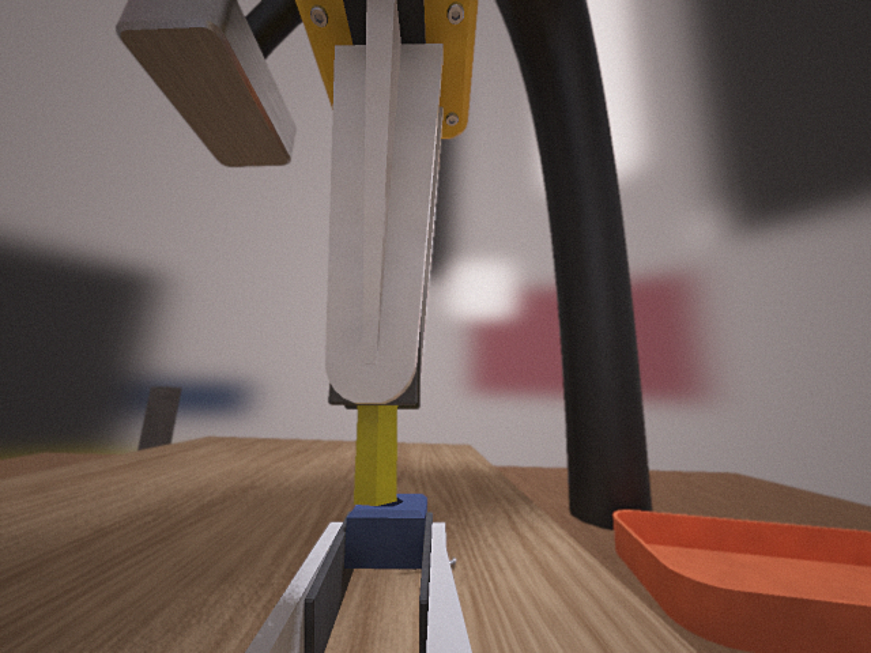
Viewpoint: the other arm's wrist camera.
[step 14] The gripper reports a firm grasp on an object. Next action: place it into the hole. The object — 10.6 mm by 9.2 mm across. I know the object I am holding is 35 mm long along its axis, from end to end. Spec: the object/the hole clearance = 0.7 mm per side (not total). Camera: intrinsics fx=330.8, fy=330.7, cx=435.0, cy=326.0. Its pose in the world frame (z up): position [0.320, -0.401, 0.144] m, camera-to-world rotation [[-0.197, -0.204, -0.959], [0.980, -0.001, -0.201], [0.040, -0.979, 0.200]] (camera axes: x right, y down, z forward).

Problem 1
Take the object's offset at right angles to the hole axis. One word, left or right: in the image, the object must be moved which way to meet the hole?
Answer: right

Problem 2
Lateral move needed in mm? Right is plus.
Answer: 3.0 mm

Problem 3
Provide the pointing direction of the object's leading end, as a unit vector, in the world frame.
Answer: [0.02, 0.06, -1.00]

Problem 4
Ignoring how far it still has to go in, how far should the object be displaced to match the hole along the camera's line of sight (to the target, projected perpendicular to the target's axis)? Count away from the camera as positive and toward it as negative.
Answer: +42.4 mm

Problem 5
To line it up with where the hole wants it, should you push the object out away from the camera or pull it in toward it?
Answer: Push out

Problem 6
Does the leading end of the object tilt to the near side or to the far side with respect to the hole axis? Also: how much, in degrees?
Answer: Near side, 2.3°

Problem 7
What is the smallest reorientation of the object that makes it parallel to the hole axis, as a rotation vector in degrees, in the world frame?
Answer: [-1, 2, 0]

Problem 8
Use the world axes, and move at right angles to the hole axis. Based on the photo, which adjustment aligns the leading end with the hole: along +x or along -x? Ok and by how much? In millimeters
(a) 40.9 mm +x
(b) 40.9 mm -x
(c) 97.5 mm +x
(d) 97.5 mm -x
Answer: b

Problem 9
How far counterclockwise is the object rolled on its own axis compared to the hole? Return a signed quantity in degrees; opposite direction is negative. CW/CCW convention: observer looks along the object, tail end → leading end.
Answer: -17.0
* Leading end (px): [374, 499]
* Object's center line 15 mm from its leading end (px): [376, 429]
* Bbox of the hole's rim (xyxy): [368, 496, 403, 506]
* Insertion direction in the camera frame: [0.00, 0.98, -0.20]
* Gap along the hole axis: 13.0 mm
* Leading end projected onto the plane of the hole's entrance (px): [372, 564]
